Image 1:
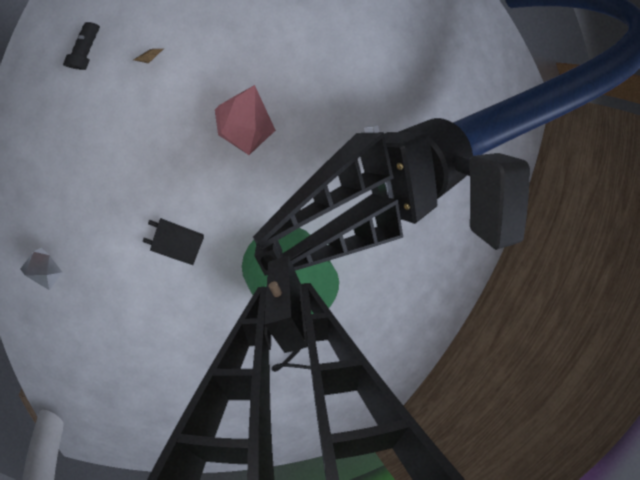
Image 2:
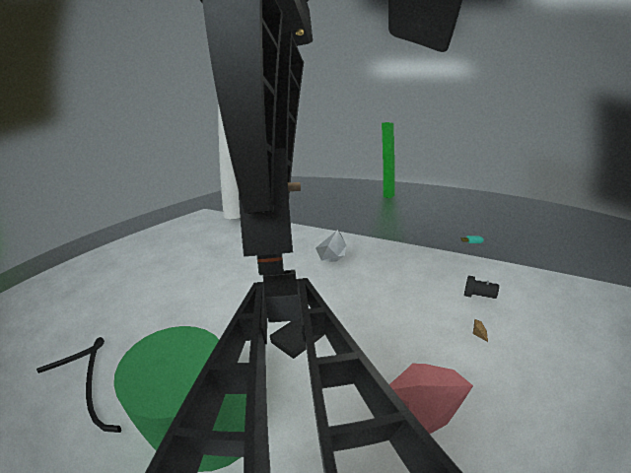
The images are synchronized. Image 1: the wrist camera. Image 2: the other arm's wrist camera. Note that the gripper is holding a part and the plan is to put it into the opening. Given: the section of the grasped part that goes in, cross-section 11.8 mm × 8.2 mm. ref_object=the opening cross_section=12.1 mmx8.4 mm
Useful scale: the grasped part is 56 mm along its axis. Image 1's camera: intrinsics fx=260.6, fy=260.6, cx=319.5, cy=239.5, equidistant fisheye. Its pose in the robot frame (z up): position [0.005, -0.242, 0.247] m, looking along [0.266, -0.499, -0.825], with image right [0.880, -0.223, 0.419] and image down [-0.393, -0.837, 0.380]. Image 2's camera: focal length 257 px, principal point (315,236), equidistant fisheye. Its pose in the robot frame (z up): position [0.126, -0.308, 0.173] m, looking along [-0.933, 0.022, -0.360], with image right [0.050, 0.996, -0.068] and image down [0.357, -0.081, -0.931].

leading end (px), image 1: (285,264)
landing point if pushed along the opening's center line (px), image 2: (271,277)
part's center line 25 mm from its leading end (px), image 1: (285,291)
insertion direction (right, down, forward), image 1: [-0.12, -0.48, 0.87]
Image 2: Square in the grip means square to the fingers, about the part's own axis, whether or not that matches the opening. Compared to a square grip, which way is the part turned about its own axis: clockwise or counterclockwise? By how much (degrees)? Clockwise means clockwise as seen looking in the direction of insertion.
16° counterclockwise
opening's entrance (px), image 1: (268,263)
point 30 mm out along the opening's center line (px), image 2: (274,212)
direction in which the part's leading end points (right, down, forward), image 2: [0.08, 1.00, 0.05]
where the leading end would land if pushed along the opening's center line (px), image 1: (285,262)
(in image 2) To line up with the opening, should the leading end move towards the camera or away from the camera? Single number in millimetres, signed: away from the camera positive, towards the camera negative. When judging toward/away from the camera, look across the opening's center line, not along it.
9.2
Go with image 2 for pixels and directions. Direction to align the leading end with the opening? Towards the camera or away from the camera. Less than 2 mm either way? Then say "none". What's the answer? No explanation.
away
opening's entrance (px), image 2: (279,272)
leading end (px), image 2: (271,273)
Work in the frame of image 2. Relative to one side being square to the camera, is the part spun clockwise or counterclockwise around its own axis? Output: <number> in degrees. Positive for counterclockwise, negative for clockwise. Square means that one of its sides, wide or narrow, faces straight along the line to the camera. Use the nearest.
-5
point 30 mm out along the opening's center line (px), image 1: (266,295)
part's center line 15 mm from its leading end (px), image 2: (268,241)
